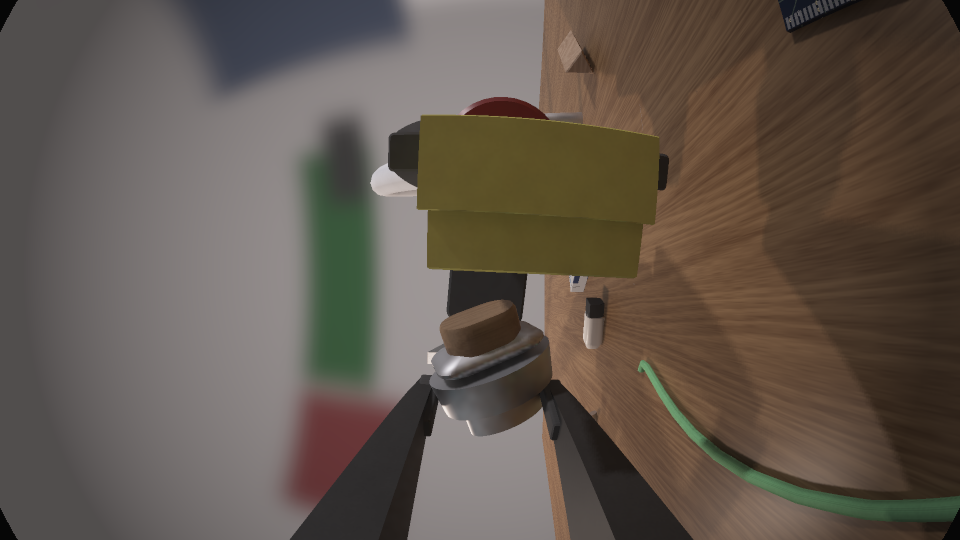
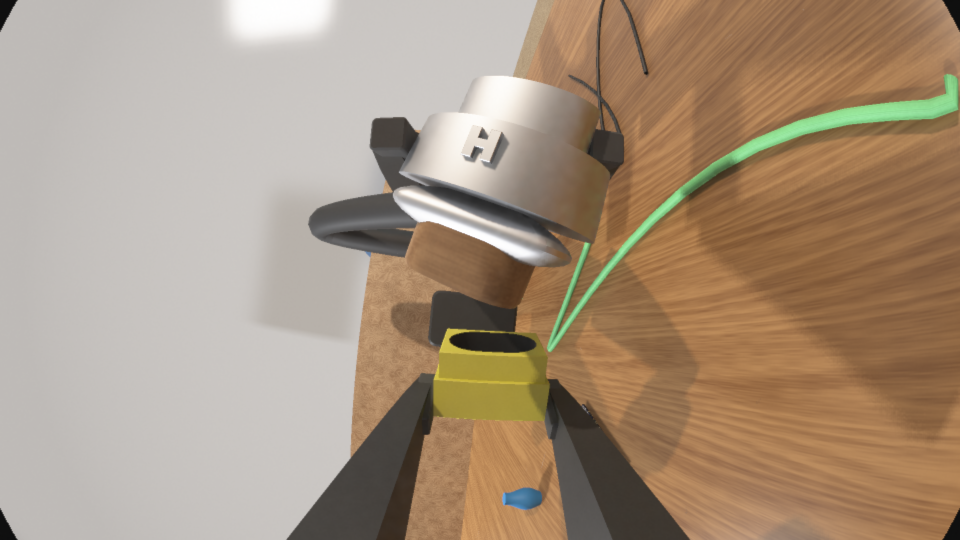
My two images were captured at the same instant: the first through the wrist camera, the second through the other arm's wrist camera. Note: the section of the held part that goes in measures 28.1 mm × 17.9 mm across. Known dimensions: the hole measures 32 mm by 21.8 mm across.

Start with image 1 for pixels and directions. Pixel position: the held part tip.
x=476, y=313

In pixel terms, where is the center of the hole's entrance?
x=527, y=259

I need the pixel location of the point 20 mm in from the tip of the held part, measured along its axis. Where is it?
x=491, y=363

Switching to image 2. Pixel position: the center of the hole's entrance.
x=492, y=341

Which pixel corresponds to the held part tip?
x=459, y=283

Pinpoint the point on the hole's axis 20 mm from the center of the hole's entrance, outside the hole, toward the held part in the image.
x=496, y=287

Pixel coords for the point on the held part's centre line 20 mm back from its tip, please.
x=492, y=198

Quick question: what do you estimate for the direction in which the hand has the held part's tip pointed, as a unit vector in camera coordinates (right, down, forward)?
[-0.36, 0.93, 0.11]

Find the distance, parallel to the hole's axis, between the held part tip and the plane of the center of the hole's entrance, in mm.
28.1 mm

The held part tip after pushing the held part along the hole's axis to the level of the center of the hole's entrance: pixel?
x=455, y=397

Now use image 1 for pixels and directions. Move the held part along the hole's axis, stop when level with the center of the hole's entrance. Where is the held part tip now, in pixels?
x=480, y=232

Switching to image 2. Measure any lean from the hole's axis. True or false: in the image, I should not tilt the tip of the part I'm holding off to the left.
True

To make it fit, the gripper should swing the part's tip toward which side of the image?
Right

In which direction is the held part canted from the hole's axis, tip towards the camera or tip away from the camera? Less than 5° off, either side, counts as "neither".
neither

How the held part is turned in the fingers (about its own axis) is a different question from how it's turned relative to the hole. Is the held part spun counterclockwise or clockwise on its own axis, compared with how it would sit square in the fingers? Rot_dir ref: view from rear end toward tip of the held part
clockwise

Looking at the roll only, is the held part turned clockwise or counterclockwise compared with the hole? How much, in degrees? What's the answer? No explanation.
21° clockwise

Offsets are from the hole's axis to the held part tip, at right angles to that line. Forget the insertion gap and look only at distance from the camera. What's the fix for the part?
Move it away from the camera.

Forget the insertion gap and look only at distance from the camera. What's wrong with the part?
Too close to the camera.
